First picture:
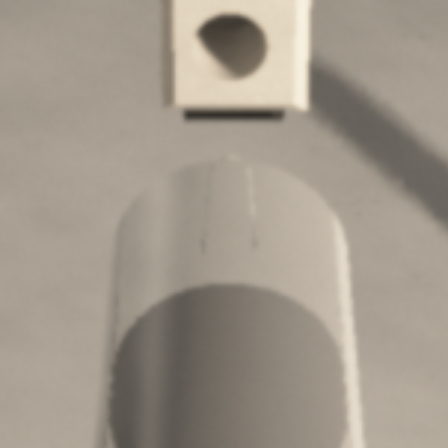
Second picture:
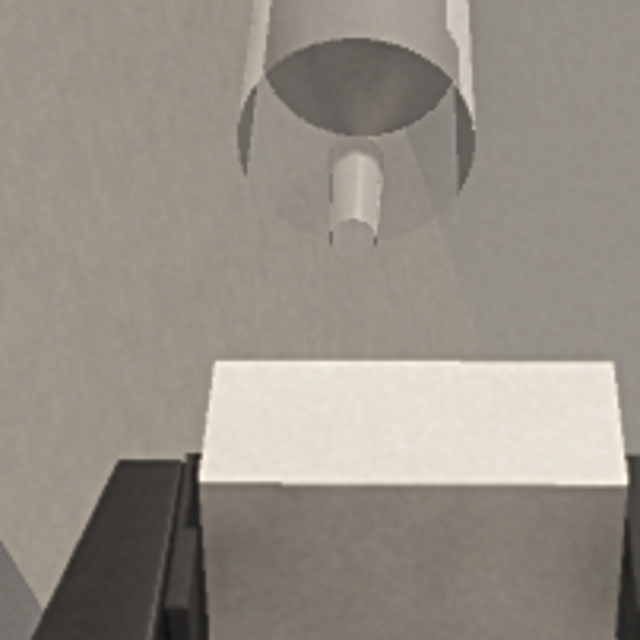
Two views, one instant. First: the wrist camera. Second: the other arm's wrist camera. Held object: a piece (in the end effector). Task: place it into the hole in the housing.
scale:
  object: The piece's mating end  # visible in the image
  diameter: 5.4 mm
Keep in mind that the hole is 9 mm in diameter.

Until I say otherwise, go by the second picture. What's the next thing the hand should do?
It's lined up and straight, so push it straight in.
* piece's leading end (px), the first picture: (229, 172)
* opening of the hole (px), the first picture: (230, 47)
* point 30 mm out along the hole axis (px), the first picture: (229, 177)
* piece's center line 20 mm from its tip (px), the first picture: (229, 279)
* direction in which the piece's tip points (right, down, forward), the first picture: [-0.01, -0.55, 0.84]
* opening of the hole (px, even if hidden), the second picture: (338, 442)
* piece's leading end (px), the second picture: (352, 239)
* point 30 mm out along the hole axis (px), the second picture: (349, 236)
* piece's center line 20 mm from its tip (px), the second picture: (357, 128)
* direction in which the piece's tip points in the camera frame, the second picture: [0.01, 0.58, -0.82]
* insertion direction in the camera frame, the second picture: [0.01, 0.58, -0.82]
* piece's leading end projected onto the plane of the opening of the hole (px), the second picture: (342, 442)
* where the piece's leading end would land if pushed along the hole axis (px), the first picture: (230, 44)
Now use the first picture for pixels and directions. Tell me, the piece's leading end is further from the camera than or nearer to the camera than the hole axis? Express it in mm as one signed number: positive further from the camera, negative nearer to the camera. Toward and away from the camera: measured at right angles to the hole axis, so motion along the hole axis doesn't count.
-0.4
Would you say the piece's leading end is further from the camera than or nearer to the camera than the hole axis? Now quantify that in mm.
0.4 mm nearer
